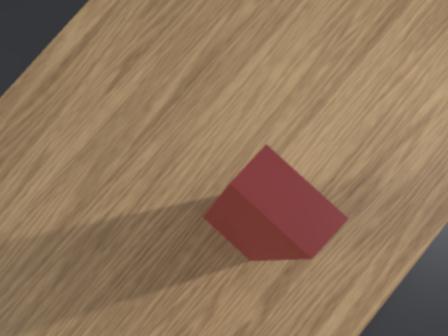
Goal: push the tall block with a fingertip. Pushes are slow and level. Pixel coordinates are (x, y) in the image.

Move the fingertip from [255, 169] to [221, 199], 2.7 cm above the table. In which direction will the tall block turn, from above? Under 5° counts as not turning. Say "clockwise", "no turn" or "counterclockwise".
counterclockwise
